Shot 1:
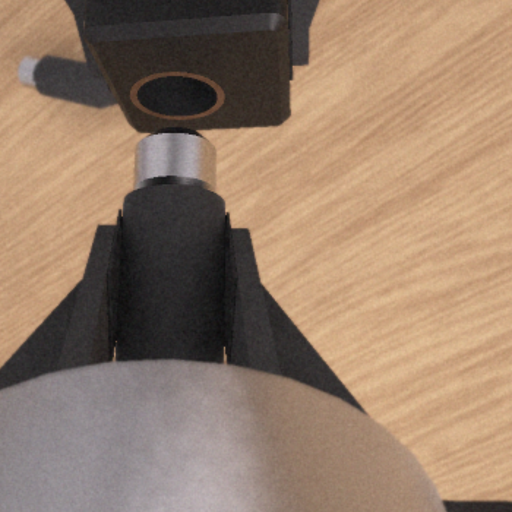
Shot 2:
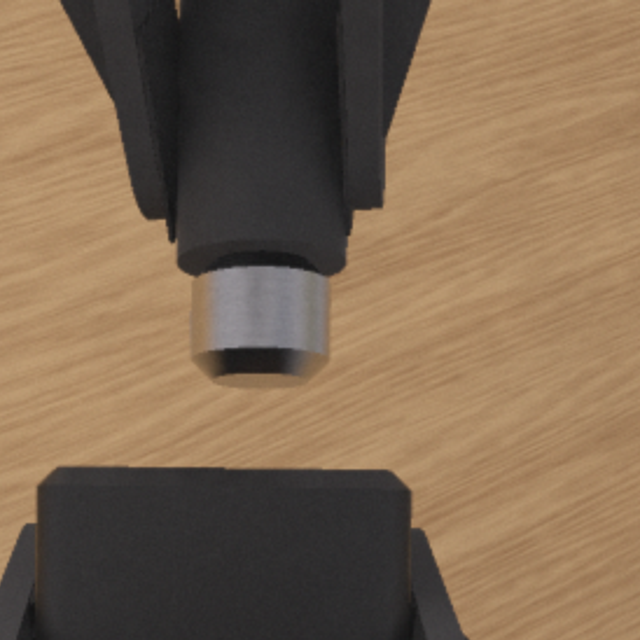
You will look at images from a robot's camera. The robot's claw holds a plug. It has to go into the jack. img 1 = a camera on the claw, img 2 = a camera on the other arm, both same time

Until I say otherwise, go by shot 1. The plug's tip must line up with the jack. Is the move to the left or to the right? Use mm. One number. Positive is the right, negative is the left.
0.0

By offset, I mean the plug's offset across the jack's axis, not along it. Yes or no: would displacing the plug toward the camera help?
No

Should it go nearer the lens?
No

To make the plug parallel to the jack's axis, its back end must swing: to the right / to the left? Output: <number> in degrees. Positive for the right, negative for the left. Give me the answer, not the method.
0
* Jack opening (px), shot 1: (177, 97)
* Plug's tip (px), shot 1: (176, 140)
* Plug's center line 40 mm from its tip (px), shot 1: (170, 332)
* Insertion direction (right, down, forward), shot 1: [0.01, -0.95, 0.30]
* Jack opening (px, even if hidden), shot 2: (263, 483)
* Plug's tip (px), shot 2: (260, 381)
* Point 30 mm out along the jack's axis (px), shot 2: (266, 238)
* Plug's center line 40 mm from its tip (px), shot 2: (264, 46)
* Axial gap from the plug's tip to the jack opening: 11.9 mm
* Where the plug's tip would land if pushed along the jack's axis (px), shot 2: (258, 481)
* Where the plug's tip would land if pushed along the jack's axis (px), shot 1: (177, 89)
